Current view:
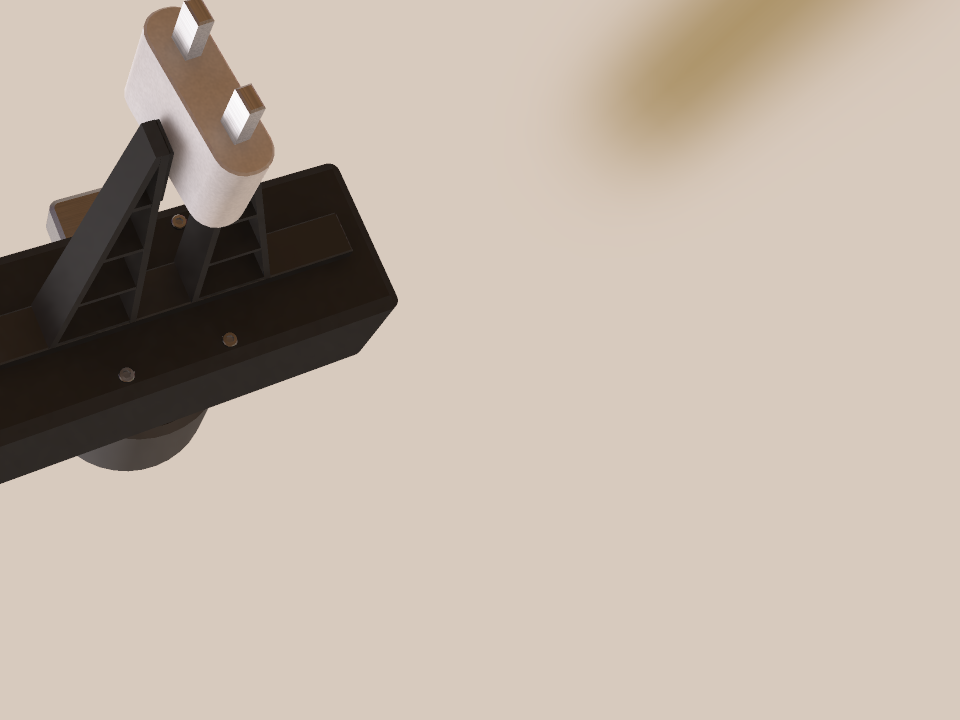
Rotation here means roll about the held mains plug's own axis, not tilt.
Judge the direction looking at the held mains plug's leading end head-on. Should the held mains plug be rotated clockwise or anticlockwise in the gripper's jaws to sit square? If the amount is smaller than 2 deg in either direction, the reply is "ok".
clockwise
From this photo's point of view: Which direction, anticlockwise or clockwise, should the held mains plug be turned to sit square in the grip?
clockwise
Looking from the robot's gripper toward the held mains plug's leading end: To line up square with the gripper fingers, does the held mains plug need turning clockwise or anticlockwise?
anticlockwise
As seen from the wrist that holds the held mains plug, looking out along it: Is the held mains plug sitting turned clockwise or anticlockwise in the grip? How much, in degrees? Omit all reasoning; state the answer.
clockwise, 7 deg
